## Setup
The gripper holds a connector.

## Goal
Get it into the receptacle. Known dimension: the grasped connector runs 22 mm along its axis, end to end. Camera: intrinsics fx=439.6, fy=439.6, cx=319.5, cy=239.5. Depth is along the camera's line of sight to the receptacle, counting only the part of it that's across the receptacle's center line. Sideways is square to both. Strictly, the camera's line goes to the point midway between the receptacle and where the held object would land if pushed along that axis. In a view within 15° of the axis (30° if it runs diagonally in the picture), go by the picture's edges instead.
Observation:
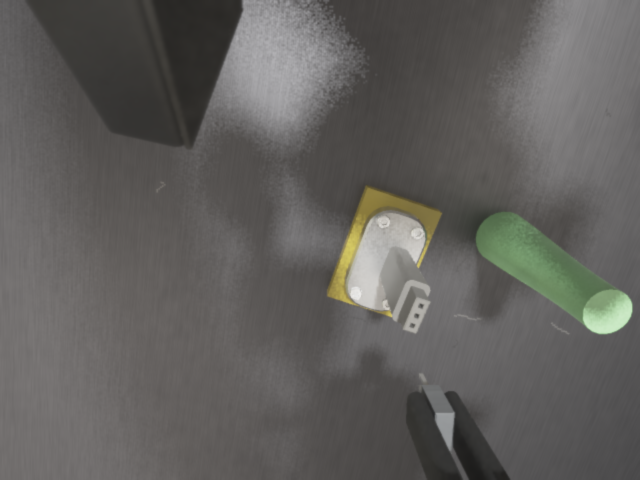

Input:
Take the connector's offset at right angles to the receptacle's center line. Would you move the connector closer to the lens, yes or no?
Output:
Yes

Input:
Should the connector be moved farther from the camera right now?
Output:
No

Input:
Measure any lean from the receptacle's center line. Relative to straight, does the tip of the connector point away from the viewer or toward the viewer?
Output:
away

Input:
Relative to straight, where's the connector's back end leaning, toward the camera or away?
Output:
It's leaning toward the camera.

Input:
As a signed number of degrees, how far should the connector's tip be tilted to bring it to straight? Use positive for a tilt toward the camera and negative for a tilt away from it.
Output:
+2.6°

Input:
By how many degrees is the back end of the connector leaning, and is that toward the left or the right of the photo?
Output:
4.3°, toward the right.

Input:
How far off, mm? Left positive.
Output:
6.3 mm

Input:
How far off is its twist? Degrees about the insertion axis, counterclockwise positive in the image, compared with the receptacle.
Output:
+18.7
